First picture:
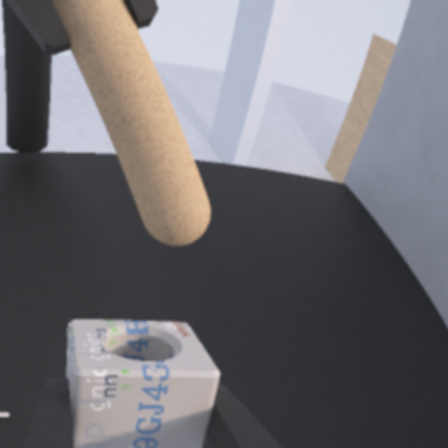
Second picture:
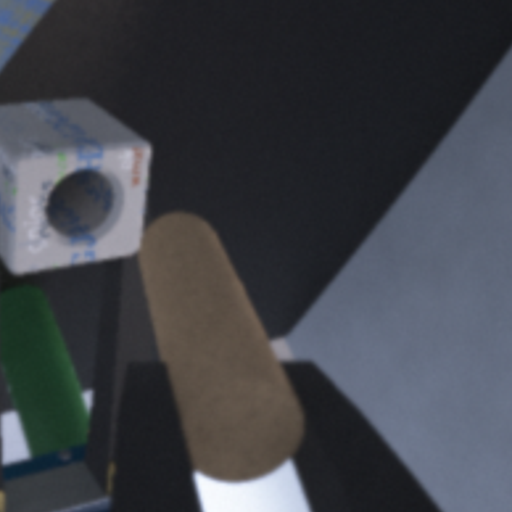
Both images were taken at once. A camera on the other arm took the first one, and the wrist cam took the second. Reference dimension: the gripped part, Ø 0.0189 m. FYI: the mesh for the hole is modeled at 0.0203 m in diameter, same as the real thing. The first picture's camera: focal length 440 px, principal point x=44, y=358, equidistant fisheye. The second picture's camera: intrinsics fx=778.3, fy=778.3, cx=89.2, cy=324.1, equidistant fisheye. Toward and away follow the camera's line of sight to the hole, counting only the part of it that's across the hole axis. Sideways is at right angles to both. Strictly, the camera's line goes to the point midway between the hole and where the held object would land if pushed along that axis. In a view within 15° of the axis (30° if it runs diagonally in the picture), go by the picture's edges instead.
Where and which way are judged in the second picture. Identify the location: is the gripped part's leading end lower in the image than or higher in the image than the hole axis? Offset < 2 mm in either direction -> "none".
Higher
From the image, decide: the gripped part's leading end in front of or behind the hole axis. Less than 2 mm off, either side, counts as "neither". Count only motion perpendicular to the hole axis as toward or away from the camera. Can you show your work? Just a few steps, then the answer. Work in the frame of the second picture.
The second picture: tip at x=174, y=239, hole at x=83, y=206
The first picture: tip at x=186, y=243, hole at x=140, y=341
Let g be the gap along the axis, d the offset away from the second picture's camera, and s the offset downward in the second picture
s ≈ -9.9 mm
In the second picture it looks 20.8 mm out along the axis: 0.58 g + 0.81 d + 0.03 s = 20.8
In the first picture it looks 28.4 mm out along the axis: 0.91 g - 0.22 d - 0.35 s = 28.4
Solving: g = 28.7 mm, d = 5.5 mm
So: Behind
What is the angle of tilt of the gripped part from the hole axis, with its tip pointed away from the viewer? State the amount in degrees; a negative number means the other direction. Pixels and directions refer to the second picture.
22
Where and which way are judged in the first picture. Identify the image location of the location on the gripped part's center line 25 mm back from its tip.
x=155, y=156
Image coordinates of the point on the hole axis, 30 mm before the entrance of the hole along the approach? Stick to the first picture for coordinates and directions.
x=151, y=238
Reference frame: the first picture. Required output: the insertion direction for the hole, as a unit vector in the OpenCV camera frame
[-0.01, 0.89, 0.46]
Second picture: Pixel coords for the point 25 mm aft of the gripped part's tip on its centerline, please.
x=189, y=280
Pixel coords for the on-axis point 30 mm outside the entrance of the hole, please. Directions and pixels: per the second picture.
x=135, y=259
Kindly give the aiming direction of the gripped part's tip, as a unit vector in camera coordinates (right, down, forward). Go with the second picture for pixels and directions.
[-0.03, -0.45, 0.89]
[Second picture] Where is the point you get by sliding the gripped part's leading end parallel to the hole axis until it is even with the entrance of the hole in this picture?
x=121, y=191
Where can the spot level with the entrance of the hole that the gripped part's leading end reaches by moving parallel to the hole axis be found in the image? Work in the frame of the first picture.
x=174, y=338
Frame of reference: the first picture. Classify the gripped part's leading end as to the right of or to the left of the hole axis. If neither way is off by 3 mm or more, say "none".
Right
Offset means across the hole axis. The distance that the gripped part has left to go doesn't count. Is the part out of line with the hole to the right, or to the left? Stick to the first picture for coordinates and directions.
right
